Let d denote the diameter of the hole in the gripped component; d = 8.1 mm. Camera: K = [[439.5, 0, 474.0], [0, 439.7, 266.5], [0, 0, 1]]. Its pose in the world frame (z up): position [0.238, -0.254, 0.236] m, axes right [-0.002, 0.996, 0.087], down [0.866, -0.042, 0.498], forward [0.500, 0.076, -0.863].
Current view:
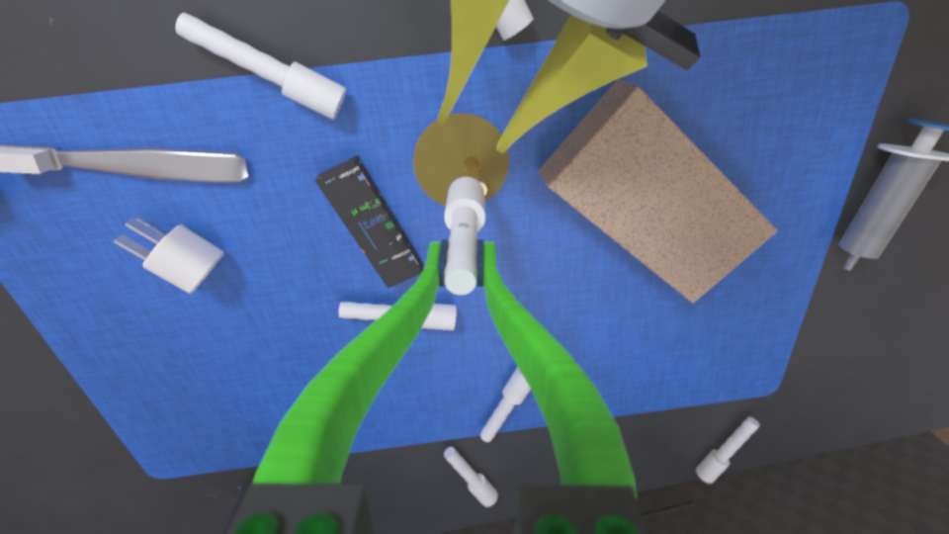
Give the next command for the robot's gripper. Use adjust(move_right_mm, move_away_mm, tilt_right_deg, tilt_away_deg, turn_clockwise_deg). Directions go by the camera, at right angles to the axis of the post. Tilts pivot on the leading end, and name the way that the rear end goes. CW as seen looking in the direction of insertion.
adjust(5.6, 2.7, 6, 0, 0)
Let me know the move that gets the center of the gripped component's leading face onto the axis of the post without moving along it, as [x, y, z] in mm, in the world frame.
[1.4, 6.0, 0.0]
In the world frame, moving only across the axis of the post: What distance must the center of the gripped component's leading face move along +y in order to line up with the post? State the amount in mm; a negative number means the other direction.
+6.0
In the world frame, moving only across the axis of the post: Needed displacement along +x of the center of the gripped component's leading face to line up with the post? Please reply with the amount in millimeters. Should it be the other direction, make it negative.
+1.4
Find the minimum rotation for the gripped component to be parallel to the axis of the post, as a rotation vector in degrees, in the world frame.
[-6, -1, 0]
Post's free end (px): [478, 190]
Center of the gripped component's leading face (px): [466, 194]
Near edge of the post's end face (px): [476, 182]
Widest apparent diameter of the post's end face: 17 px
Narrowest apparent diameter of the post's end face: 16 px
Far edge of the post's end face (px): [480, 198]
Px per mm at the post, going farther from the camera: 2.1
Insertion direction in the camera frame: [-0.09, -0.50, 0.86]
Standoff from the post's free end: 8.1 mm
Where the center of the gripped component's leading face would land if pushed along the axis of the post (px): [465, 187]
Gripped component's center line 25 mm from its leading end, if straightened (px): [470, 216]
